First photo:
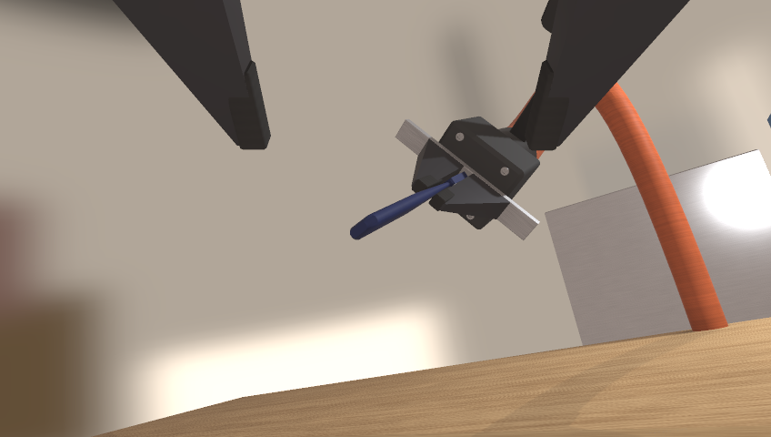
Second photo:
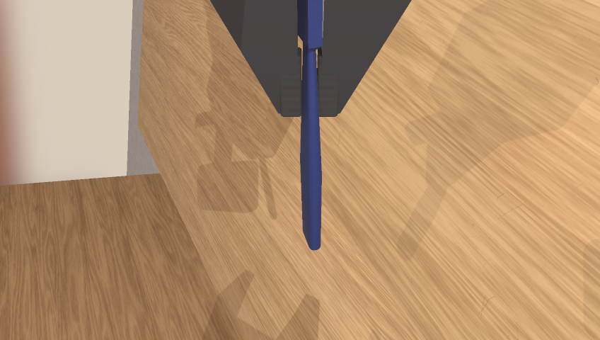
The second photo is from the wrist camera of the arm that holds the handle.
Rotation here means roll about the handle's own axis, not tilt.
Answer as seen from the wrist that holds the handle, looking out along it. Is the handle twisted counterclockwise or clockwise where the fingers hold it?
Counterclockwise
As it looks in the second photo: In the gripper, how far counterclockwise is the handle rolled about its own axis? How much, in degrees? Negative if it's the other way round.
+18
